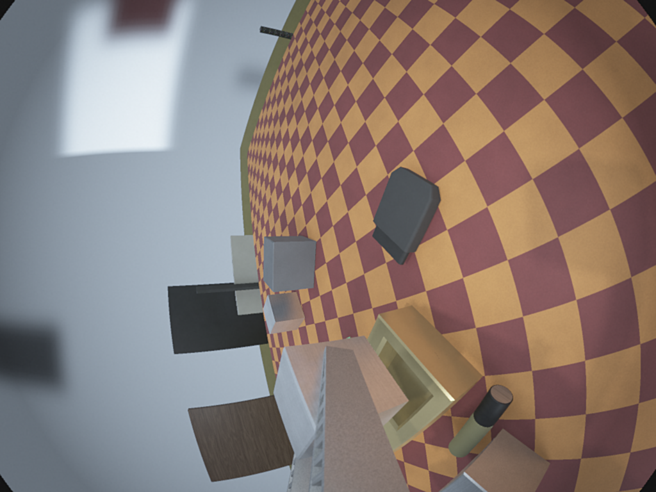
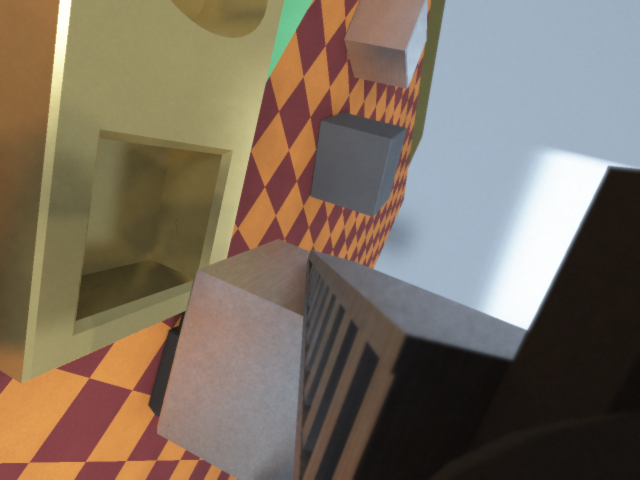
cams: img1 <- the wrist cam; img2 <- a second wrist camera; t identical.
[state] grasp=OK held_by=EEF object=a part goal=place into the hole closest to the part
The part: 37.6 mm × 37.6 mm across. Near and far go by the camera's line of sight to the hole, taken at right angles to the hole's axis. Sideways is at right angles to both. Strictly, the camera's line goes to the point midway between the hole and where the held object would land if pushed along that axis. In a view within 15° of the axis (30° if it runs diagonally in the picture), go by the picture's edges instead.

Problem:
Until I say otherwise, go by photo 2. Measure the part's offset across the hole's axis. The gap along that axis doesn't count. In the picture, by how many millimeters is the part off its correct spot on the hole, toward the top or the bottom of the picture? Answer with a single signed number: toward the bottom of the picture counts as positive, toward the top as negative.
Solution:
+15.0 mm
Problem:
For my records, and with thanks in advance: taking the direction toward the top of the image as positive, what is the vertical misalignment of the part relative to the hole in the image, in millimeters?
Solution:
-15.0 mm
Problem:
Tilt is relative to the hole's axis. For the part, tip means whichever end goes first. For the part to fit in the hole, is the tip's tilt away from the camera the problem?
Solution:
No
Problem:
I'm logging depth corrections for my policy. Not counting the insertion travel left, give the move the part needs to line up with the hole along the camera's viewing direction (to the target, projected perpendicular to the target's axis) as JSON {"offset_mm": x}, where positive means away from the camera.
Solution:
{"offset_mm": -6.0}
